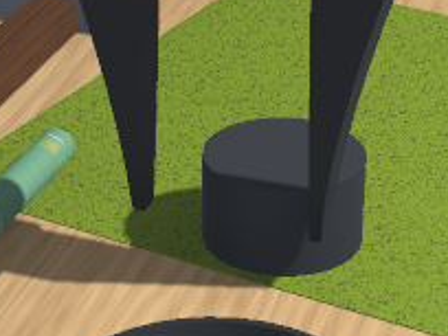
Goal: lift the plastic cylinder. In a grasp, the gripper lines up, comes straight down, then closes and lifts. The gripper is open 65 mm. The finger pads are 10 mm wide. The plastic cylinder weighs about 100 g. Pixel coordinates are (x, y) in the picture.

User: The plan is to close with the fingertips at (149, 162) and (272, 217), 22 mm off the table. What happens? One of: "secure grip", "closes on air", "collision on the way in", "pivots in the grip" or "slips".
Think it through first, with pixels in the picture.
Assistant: Way in: a finger hits the plastic cylinder at (280, 181).
Answer: collision on the way in
